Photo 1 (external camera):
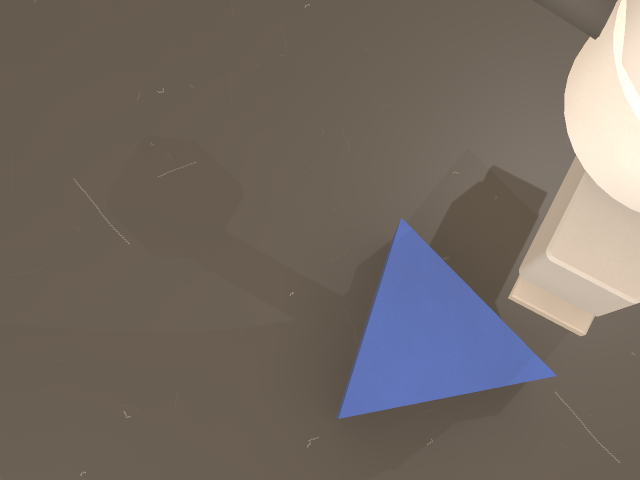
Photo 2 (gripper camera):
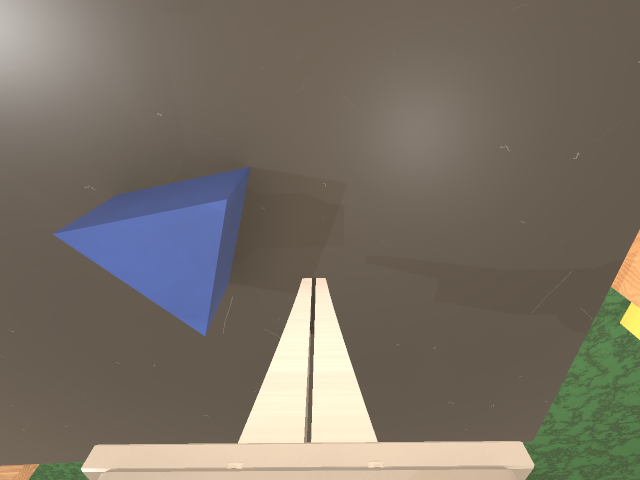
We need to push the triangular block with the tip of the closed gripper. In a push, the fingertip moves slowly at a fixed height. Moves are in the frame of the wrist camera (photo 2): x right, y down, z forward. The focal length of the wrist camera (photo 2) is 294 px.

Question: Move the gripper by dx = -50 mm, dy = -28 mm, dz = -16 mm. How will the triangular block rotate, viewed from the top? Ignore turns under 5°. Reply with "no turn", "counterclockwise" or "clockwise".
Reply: counterclockwise

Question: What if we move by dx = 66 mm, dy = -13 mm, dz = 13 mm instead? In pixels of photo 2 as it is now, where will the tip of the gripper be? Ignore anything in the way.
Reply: (432, 254)

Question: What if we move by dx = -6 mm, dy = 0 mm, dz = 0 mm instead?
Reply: (301, 280)
